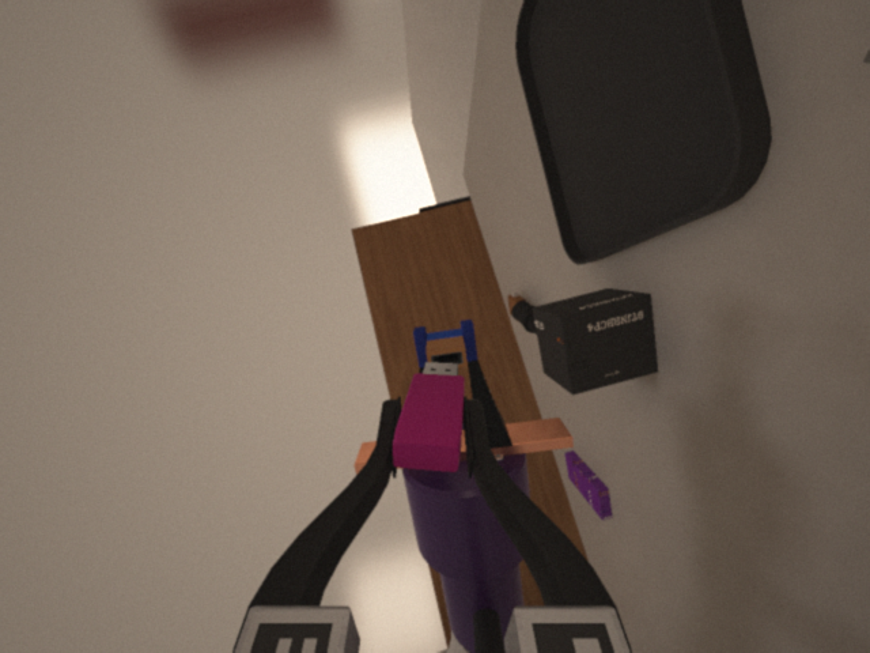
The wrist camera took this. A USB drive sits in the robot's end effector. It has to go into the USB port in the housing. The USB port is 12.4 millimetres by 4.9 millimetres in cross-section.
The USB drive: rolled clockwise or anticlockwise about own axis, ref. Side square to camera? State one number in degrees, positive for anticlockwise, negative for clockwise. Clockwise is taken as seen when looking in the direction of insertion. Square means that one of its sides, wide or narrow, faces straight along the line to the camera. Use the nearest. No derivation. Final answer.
+9
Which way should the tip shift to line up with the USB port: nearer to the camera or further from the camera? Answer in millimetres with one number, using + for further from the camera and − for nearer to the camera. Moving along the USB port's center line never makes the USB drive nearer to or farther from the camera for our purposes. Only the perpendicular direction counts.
+5.3
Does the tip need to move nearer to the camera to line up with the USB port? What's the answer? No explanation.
no
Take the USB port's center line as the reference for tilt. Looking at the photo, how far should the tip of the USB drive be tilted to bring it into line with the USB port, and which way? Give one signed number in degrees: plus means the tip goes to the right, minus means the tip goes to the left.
-6°
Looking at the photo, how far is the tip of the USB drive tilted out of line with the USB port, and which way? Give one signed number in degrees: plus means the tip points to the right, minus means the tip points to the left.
6°
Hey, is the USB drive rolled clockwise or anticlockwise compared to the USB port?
clockwise
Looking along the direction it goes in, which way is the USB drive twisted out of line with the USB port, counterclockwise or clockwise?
It's twisted 9° clockwise out of line.
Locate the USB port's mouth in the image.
(447, 359)
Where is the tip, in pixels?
(441, 368)
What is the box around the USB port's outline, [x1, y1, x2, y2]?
[431, 352, 462, 366]
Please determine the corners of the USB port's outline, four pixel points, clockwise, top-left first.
(431, 356), (460, 352), (462, 362), (433, 366)
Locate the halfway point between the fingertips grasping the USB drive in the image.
(432, 406)
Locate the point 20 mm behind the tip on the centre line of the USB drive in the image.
(436, 397)
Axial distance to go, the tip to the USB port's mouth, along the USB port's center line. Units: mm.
17.9 mm
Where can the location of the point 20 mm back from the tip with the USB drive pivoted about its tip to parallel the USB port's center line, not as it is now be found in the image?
(443, 396)
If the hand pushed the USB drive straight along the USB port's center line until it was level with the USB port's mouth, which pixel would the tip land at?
(440, 348)
